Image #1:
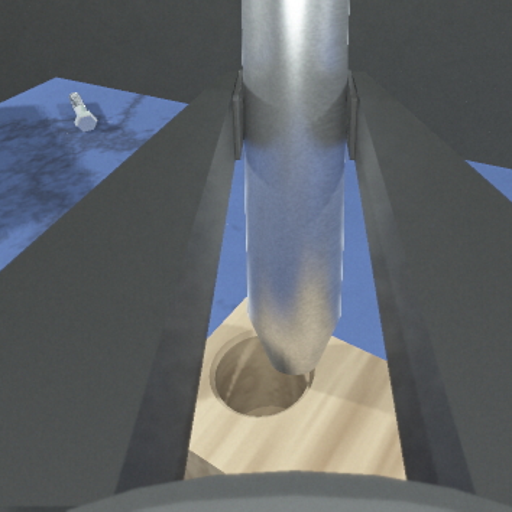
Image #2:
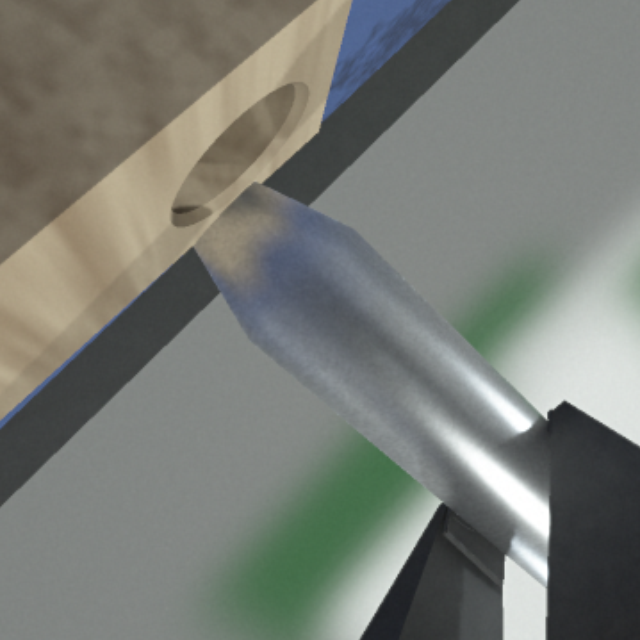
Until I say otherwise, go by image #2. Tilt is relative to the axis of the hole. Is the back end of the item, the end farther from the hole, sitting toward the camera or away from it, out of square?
Away from it
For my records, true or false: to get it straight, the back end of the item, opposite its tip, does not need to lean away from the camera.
True
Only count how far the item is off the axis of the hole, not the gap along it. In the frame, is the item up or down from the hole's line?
It's down from the line in the frame.
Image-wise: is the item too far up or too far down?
Too far down
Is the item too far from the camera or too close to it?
Too far from the camera, by 4.2 mm.
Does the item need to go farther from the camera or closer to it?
Closer to the camera, by 4.2 mm.
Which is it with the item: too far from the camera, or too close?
Too far from the camera, 4.2 mm.
